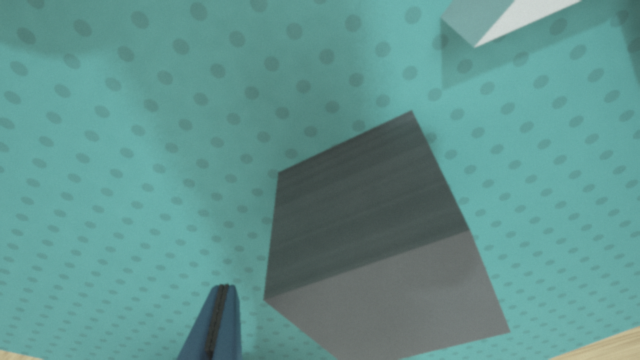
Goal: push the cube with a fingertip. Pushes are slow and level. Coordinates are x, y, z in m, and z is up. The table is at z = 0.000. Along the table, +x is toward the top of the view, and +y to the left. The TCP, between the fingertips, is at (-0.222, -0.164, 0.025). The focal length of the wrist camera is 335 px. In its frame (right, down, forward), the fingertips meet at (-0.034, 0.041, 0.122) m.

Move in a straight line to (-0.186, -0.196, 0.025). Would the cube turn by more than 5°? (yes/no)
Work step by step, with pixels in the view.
The push goes from (226, 291) to (311, 221).
In the view, it goes mostly right.
The center of mass is at (381, 243).
The push's line passes above the center of mass.
Pushing right, above the center of mass, turns it clockwise.
Answer: yes

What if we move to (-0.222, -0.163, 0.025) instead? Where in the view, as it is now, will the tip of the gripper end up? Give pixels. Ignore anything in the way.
(223, 291)
